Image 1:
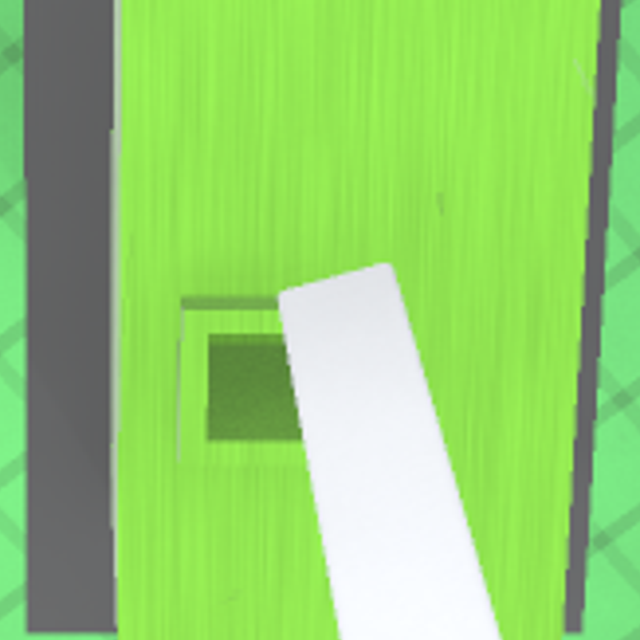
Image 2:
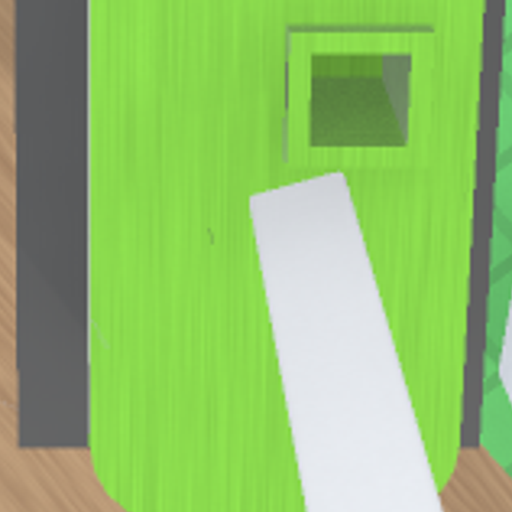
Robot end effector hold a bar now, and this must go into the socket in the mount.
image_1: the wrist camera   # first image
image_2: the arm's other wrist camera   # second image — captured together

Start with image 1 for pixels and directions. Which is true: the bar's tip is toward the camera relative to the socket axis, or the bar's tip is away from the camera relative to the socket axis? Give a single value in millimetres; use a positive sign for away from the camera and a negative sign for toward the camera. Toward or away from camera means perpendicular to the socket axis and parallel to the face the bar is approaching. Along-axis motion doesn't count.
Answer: -8.5
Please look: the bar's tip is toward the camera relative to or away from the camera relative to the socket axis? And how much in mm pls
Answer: 8.5 mm toward
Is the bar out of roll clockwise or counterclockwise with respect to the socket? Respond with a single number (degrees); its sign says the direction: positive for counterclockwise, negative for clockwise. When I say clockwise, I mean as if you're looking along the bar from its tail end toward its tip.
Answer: 16.8
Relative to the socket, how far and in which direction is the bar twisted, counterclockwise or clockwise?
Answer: It's twisted 16.8° counterclockwise.
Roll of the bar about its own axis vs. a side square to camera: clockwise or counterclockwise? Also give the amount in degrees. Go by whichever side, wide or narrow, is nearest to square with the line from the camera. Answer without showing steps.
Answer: 2.8° counterclockwise
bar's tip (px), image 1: (348, 329)
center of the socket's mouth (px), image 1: (266, 388)
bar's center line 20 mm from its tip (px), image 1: (375, 442)
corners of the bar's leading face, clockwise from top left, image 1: (275, 292), (391, 260), (421, 366), (307, 397)
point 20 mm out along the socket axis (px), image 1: (284, 499)
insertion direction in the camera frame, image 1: [0.00, -0.28, 0.96]
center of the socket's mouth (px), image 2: (359, 100)
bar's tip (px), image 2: (307, 227)
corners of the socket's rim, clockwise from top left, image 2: (311, 53), (411, 53), (407, 147), (308, 147)
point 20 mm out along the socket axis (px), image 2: (386, 179)
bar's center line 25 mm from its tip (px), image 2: (336, 345)
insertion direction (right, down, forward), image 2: [0.00, -0.28, 0.96]
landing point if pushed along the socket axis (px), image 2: (298, 189)
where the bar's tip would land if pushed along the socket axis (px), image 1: (337, 283)
